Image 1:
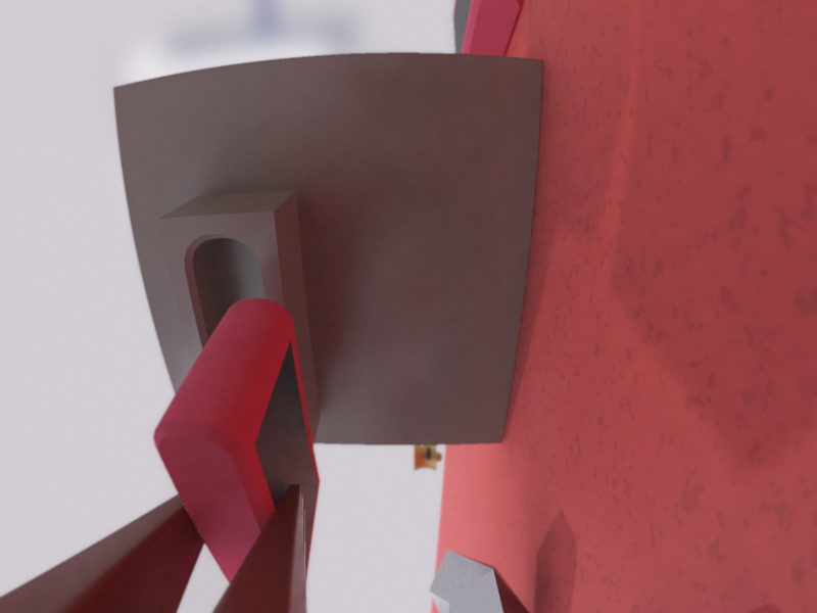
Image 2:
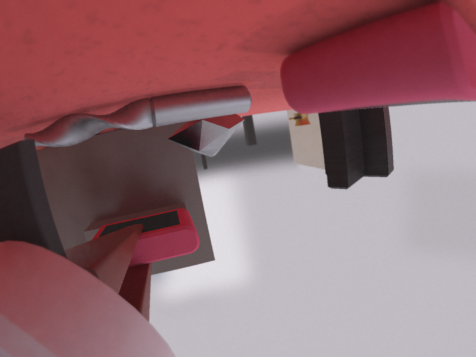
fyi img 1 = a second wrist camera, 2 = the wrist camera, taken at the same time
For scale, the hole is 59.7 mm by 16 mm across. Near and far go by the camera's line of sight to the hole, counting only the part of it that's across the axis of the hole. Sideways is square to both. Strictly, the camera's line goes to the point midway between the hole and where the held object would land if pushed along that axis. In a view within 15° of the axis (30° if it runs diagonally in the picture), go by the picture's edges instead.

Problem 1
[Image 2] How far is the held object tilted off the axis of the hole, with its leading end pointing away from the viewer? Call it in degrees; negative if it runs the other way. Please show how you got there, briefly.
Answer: If it were straight, the held object would be seen about 19° from end-on
It's seen about 18° from end-on
Its back end leans 19 - 18 = 1° toward the viewer, so its leading end points away from the viewer
Answer: 1
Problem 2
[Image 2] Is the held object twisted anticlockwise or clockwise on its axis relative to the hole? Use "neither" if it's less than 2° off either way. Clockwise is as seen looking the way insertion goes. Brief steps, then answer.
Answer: Across its leading end, its midline runs from (102, 236) to (188, 217)
Matched to the hole, that would run from (102, 236) to (188, 217)
So it's rolled about 0°
Answer: neither
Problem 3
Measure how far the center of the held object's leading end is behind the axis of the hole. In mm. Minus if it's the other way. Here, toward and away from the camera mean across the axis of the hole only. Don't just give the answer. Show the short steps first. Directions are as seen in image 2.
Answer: Image 2: leading end at (144, 227), hole at (138, 241)
Image 1: leading end at (278, 408), hole at (238, 357)
Let g be the gap along the axis, d the offset away from image 2's camera, and s the offset to the right in image 2
s ≈ 1.6 mm
In image 2 it looks -9.0 mm out along the axis: 0.38 g + 0.92 d - 0.01 s = -9.0
In image 1 it looks 5.9 mm out along the axis: 0.63 g + 0.1 d + 0.77 s = 5.9
Solving: g = 9.6 mm, d = -13.7 mm
Answer: -13.7
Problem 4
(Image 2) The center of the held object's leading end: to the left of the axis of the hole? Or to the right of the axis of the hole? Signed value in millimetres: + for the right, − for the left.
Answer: 1.6
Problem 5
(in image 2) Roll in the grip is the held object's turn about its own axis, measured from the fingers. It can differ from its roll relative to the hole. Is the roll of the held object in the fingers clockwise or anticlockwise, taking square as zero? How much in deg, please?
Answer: 0°
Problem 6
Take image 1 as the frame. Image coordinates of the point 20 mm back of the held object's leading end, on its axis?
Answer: (259, 472)
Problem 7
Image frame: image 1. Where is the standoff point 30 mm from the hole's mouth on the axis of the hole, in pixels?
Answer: (193, 440)
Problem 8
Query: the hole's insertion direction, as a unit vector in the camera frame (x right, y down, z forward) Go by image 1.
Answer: [-0.01, -0.45, 0.89]
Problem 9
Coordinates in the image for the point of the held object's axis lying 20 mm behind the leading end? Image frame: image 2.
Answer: (142, 238)
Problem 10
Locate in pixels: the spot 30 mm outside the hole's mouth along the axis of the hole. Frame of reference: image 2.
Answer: (134, 261)
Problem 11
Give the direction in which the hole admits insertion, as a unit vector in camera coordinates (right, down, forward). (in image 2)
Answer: [-0.27, -0.14, 0.95]
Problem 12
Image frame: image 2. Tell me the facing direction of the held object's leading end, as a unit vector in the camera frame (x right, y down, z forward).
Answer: [-0.28, -0.11, 0.95]
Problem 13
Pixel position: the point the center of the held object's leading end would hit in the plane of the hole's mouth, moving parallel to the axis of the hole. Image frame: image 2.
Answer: (145, 222)
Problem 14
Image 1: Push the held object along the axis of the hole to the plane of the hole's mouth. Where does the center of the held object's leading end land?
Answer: (286, 384)
